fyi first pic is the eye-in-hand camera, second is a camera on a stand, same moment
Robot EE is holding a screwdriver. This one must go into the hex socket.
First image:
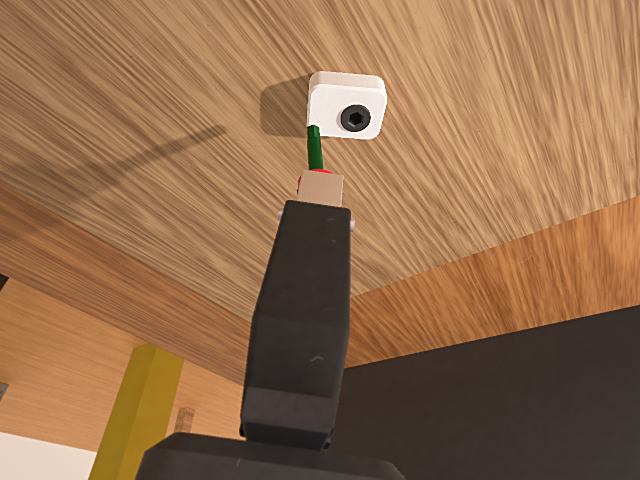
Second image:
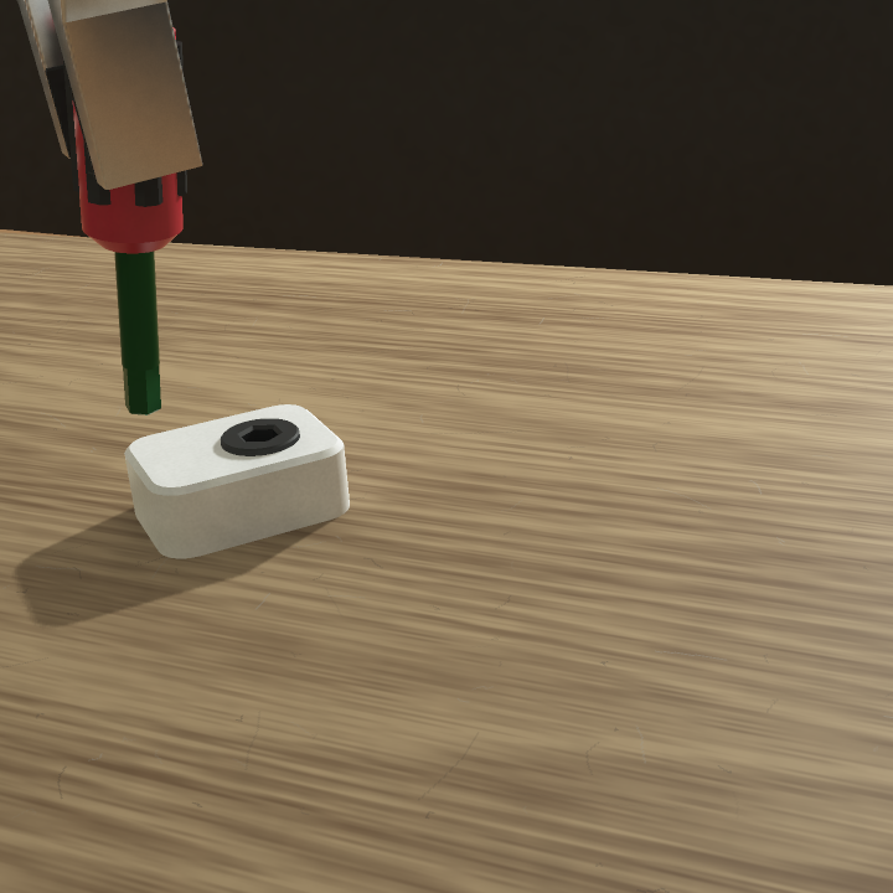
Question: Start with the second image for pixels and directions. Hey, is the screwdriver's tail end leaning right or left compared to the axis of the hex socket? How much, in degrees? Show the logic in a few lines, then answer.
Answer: Tip at (143, 408)
30 mm back along its center line: (135, 267)
If it were straight, that would be at (118, 264)
The difference has a component of 16.3 px right
At about 5.38 px/mm, that's 16.3 / 5.38 = 3.0 mm
Its tail end leans asin(3.0 / 30) = 6° that way, so its tip points left
Answer: 6° right
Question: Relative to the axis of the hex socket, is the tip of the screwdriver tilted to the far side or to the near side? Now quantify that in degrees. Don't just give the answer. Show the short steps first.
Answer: If it were straight, the screwdriver would be seen about 69° from end-on
It's seen about 64° from end-on
Its tail end leans 69 - 64 = 5° to the near side, so its tip points to the far side
Answer: 5° to the far side
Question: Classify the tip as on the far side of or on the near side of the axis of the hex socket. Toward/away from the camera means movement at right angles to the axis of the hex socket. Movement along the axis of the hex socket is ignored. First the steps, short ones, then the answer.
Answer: The second image: tip at (143, 408), hex socket at (259, 433)
The first image: tip at (312, 129), hex socket at (355, 119)
Let g be the gap along the axis, d the offset away from the second image's camera, and s the offset to the right in the second image
s ≈ -22.6 mm
In the second image it looks 7.8 mm out along the axis: 0.92 g + 0.39 d + 0.02 s = 7.8
In the first image it looks 1.7 mm out along the axis: 0.54 g - 0.74 d + 0.4 s = 1.7
Solving: g = 11.5 mm, d = -6.1 mm
Answer: near side
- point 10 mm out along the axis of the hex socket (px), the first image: (356, 130)
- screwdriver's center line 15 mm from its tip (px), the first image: (314, 148)
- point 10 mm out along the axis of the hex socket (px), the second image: (254, 389)
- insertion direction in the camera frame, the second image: [0.06, 0.91, 0.41]
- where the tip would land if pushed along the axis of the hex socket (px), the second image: (152, 460)
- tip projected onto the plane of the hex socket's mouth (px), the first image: (313, 117)
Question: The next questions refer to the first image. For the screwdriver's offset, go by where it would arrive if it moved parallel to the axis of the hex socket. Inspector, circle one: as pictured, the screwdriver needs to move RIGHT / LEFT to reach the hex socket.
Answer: Right
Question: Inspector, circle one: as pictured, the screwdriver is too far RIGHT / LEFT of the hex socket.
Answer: Left
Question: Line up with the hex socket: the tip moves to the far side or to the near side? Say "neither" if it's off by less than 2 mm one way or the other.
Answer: far side
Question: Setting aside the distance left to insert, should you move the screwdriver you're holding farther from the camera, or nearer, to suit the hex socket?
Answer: Farther
